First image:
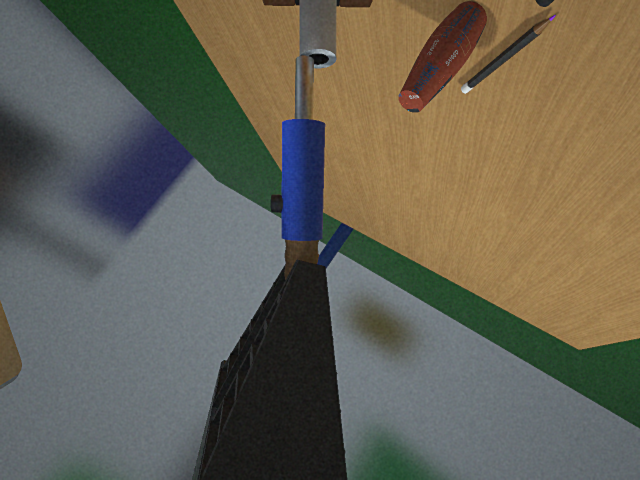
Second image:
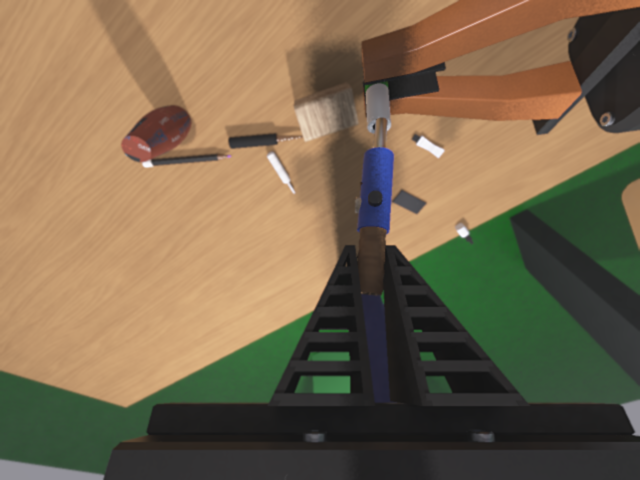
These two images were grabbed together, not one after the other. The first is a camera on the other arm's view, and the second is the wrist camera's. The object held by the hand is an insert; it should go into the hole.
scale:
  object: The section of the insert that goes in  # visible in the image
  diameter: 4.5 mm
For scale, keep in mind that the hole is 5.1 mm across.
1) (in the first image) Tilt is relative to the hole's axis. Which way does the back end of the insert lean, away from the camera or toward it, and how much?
Away from the camera, 7.0 degrees.

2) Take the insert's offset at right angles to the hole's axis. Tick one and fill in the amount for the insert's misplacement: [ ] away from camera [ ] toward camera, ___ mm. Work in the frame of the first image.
Toward camera, 0.7 mm

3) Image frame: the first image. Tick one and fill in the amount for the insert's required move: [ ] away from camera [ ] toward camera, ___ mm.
Away from camera, 0.7 mm

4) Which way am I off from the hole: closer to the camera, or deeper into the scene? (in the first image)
Closer to the camera.

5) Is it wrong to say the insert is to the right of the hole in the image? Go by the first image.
Yes
